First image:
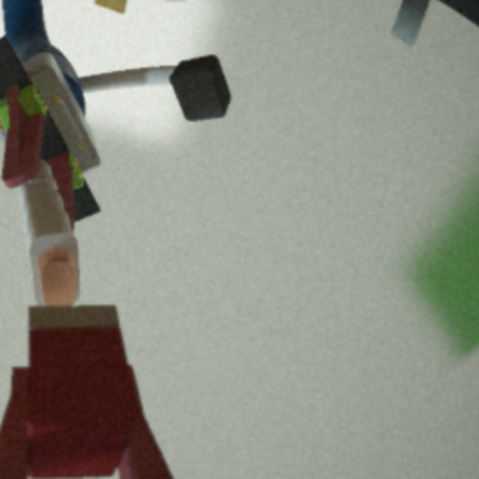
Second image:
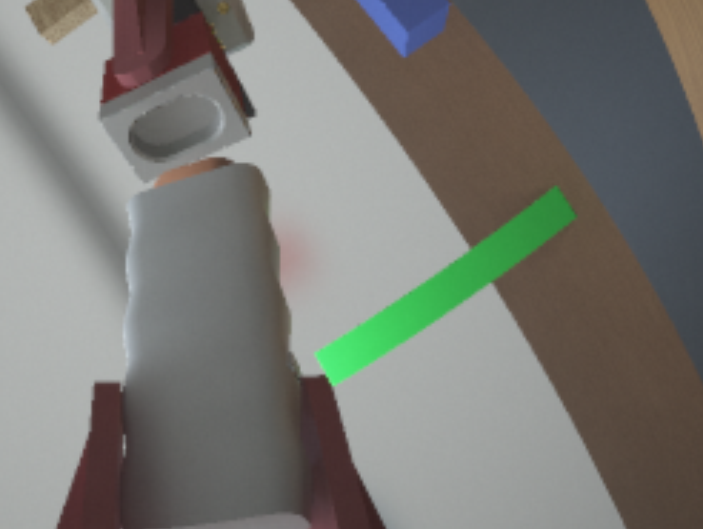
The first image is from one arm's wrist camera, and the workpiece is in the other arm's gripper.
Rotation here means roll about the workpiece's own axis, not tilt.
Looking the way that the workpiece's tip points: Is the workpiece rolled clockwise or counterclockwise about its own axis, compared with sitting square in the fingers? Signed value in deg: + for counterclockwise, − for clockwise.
22.9
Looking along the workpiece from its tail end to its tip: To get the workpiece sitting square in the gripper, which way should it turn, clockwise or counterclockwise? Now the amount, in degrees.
clockwise, 22.9°
